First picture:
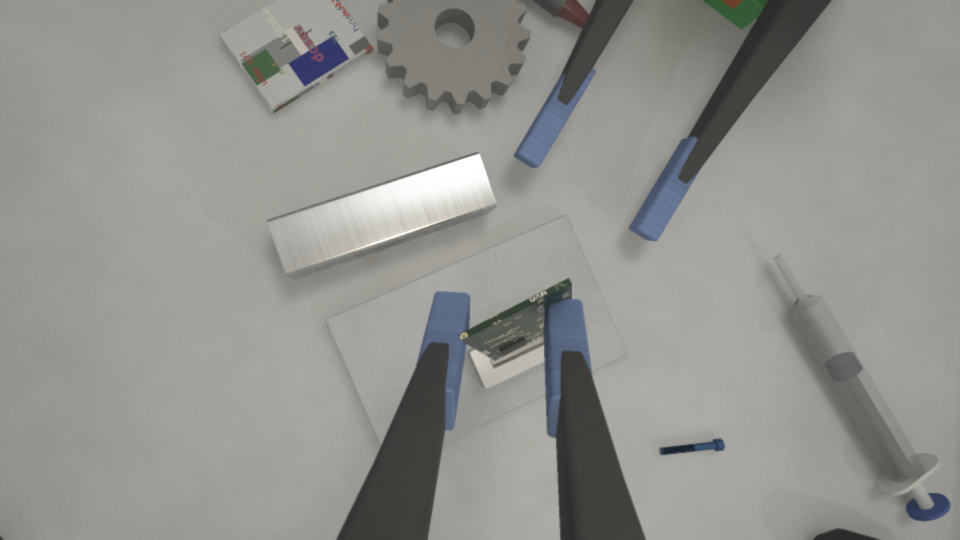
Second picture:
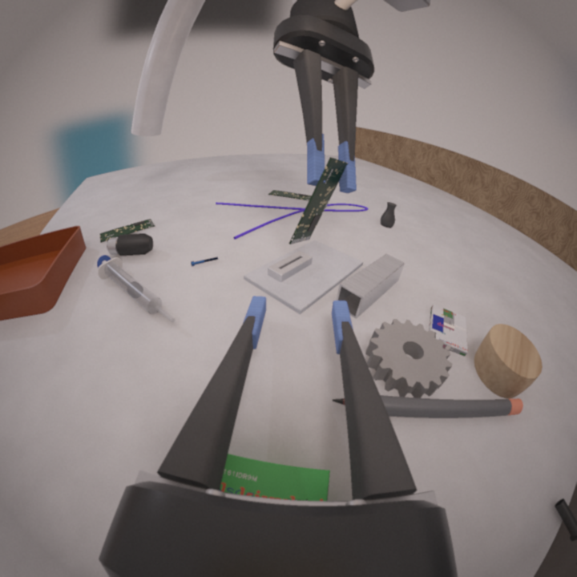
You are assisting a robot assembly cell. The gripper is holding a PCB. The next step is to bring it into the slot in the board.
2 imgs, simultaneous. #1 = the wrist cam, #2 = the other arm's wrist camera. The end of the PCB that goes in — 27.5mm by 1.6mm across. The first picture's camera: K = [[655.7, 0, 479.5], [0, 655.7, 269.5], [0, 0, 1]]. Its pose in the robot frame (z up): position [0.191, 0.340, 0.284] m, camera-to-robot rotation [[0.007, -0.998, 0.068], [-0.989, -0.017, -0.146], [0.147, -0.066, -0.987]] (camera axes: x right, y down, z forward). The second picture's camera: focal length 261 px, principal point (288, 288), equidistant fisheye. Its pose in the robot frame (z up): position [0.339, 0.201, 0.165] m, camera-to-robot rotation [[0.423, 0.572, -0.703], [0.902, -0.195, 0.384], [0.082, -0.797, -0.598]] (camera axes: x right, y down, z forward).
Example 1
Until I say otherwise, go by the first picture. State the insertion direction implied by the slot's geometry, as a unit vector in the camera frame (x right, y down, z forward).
[-0.15, 0.07, 0.99]
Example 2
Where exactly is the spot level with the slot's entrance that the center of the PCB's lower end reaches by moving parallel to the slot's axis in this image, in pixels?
(519, 337)
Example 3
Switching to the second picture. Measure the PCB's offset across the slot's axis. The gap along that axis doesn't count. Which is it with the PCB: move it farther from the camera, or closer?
Move it farther from the camera, 1 mm.
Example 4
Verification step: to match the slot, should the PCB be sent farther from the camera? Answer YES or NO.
YES
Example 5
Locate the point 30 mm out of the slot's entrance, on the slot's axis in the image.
(294, 227)
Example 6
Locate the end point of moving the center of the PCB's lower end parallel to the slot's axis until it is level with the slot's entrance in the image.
(296, 263)
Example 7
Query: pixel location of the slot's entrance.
(291, 261)
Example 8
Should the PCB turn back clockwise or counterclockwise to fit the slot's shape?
clockwise
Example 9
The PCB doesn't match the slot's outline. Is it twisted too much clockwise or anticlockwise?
anticlockwise
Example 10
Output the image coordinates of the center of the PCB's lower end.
(299, 241)
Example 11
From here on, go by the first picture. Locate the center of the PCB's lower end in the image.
(531, 339)
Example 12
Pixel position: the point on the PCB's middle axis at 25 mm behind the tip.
(527, 330)
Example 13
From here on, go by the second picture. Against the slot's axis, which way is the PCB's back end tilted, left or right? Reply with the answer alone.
right
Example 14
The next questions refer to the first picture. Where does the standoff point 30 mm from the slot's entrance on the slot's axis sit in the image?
(550, 351)
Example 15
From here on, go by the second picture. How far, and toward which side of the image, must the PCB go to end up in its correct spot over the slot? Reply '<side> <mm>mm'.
left 5mm
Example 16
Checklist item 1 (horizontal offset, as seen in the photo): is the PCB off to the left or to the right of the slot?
Right
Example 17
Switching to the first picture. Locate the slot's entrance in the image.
(529, 346)
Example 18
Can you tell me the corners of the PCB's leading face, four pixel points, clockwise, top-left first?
(492, 356), (568, 317), (571, 322), (495, 361)
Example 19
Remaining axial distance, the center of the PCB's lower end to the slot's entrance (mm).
19 mm
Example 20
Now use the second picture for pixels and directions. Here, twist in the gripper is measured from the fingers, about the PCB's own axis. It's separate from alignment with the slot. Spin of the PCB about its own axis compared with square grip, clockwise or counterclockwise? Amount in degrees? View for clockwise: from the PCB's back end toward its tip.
30° counterclockwise
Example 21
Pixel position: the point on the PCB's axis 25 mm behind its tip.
(313, 213)
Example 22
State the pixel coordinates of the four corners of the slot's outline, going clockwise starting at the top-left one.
(278, 267), (300, 255), (303, 256), (280, 268)
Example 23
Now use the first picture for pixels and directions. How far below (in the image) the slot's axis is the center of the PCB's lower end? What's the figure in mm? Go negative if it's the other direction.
-3
